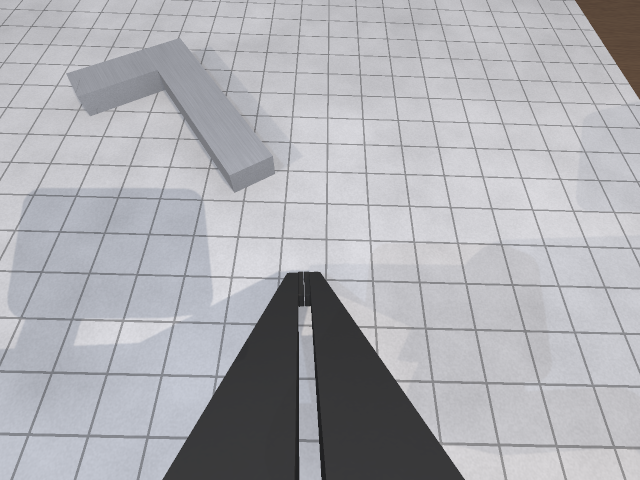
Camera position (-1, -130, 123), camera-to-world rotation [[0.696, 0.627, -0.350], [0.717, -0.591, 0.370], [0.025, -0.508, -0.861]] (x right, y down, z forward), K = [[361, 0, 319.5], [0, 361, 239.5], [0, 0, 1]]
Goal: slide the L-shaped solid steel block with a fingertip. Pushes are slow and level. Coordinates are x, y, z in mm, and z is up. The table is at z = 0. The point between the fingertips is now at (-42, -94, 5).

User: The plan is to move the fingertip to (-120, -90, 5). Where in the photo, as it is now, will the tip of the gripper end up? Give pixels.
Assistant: (188, 152)

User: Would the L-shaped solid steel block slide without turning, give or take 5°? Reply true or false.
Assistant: true
